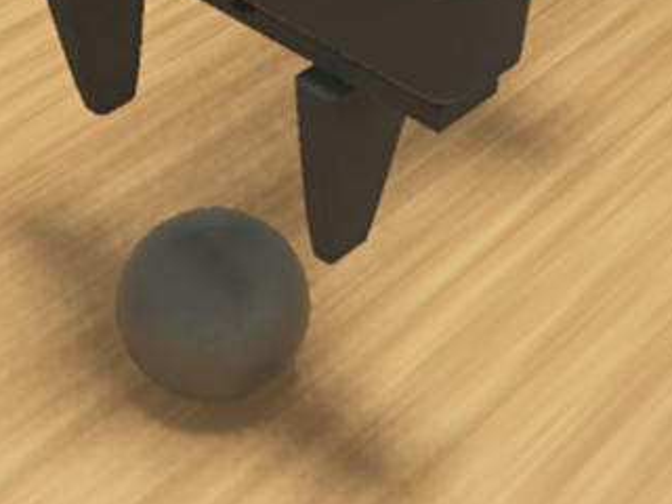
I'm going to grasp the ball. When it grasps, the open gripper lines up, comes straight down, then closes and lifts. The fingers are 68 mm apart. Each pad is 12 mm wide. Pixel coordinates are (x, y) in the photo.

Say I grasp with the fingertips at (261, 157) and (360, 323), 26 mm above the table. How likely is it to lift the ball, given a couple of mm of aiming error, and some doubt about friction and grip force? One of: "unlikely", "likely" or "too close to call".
unlikely
